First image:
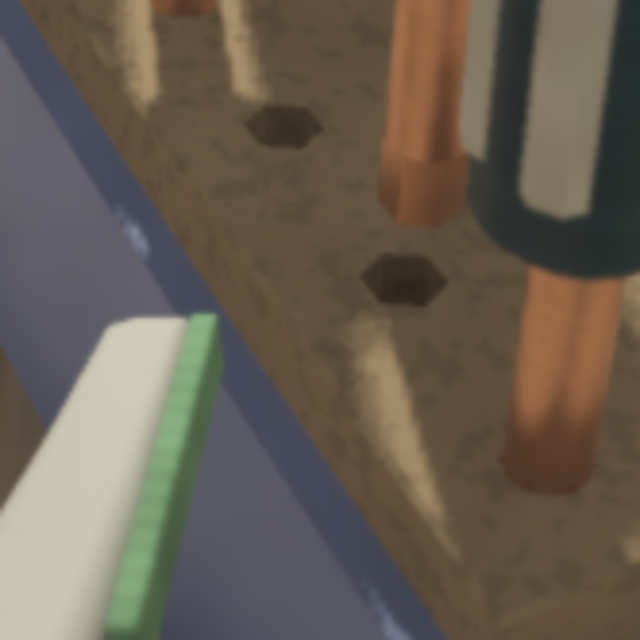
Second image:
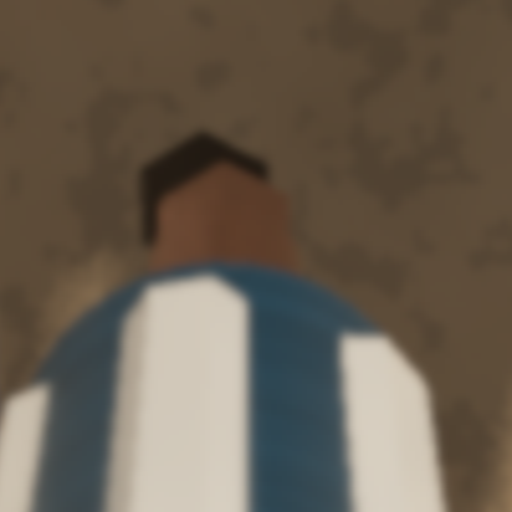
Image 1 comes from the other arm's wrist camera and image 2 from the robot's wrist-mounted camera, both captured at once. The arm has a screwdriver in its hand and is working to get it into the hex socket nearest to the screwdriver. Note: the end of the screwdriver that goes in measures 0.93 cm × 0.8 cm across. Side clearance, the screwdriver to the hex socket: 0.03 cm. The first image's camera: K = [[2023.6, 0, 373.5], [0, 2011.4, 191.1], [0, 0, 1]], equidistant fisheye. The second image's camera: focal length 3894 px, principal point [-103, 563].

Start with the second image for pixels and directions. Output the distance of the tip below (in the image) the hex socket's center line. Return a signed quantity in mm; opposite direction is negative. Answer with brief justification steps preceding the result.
Tip at [225, 230], hex socket at [204, 203]
Gap along the axis ≈ 9.8 mm
Pushed straight in, it lands at [227, 197]
Its miss has a component of 6.1 px up in the image
Scale that way ≈ 14.96 px/mm
Offset = 6.1 / 14.96 = 0.4 mm
=> -0.4

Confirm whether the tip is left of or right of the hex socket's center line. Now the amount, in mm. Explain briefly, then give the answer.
Tip at [225, 230], hex socket at [204, 203]
Gap along the axis ≈ 9.8 mm
Pushed straight in, it lands at [227, 197]
Its miss has a component of 22.3 px right
Scale that way ≈ 15.29 px/mm
Offset = 22.3 / 15.29 = 1.5 mm
=> 1.5 mm right

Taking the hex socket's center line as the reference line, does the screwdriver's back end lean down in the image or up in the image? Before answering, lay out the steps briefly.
Tip at [225, 230]
50 mm back along its center line: [220, 491]
If it were straight, that would be at [216, 447]
The difference has a component of 44.3 px down in the image
At about 18.81 px/mm, that's 44.3 / 18.81 = 2.4 mm
Its back end leans asin(2.4 / 50) = 3° that way, so its tip points up in the image
=> Down
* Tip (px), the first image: [419, 205]
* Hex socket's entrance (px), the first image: [403, 279]
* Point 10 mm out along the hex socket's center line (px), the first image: [408, 209]
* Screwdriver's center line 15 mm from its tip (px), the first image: [431, 96]
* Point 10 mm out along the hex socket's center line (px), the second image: [202, 237]
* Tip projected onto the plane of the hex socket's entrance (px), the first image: [414, 274]

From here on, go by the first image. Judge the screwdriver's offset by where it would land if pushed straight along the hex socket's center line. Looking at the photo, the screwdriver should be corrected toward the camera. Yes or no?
Yes

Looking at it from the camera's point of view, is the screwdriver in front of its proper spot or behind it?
behind
